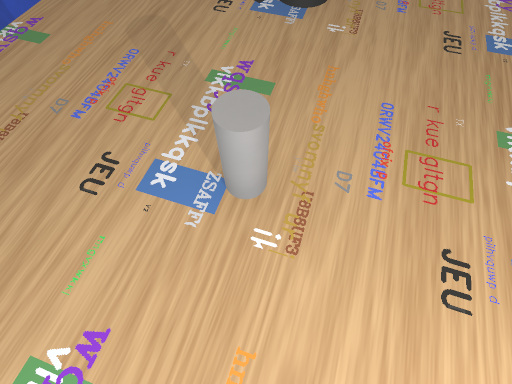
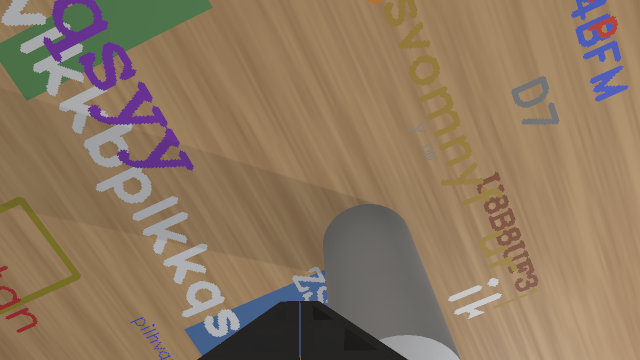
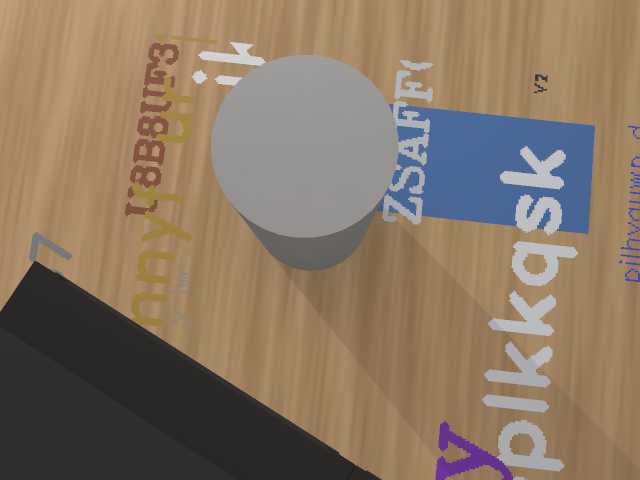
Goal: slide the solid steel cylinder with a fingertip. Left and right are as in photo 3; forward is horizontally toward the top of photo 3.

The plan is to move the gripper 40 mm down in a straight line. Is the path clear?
Yes.
